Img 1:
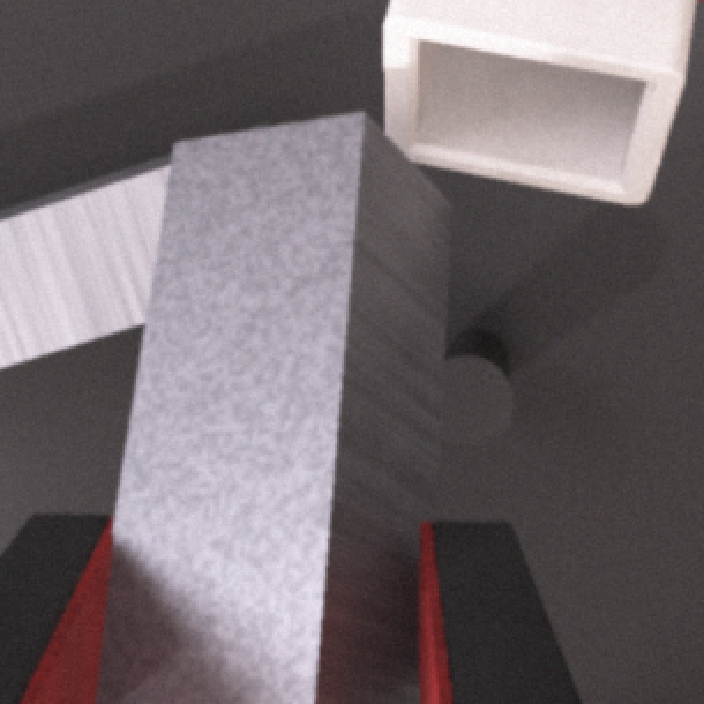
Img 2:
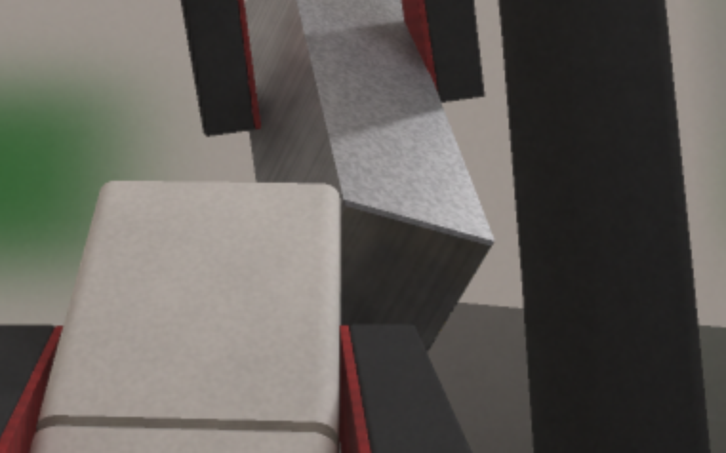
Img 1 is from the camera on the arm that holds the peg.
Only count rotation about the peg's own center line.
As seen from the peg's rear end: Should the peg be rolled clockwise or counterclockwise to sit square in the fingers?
Clockwise
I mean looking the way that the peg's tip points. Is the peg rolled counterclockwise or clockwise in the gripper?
Counterclockwise
